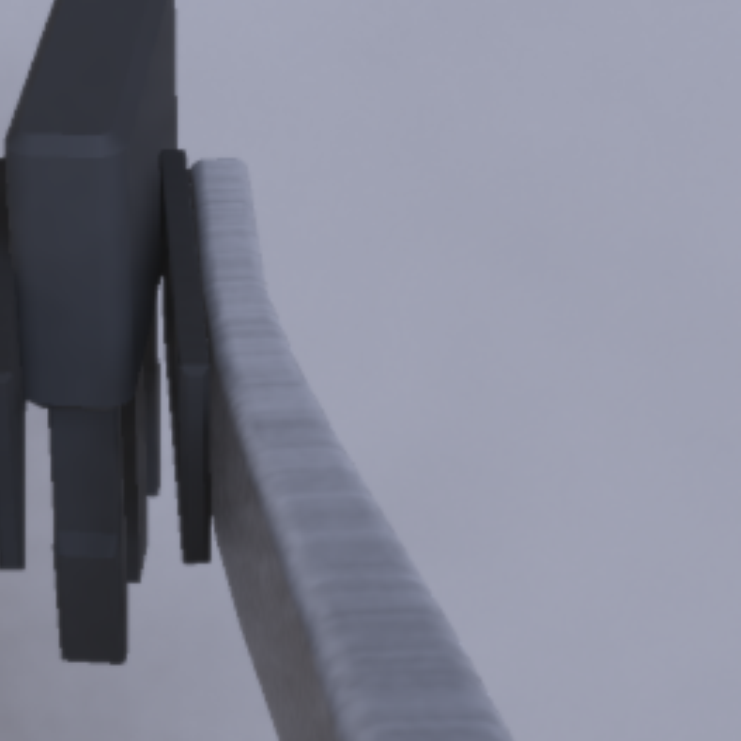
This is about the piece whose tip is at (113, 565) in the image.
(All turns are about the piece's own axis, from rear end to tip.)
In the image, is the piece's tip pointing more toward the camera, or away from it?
away
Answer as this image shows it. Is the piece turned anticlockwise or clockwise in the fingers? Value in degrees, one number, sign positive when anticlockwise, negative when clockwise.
-9
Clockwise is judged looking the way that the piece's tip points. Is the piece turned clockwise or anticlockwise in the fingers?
clockwise
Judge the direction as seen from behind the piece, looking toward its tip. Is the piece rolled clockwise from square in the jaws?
yes
